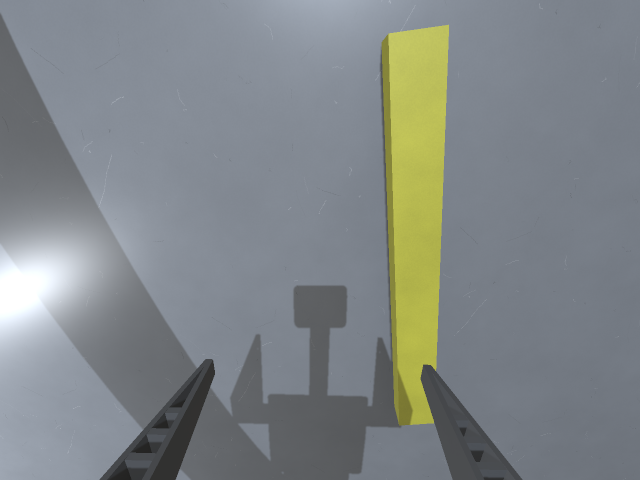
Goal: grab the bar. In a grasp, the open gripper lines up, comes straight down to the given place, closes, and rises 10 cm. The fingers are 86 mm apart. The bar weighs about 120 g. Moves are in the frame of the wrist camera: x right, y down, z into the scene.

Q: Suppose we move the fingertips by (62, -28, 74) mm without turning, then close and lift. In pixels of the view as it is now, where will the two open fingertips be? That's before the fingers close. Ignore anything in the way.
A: (347, 277) and (477, 280)

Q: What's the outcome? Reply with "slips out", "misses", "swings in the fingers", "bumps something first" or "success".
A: success
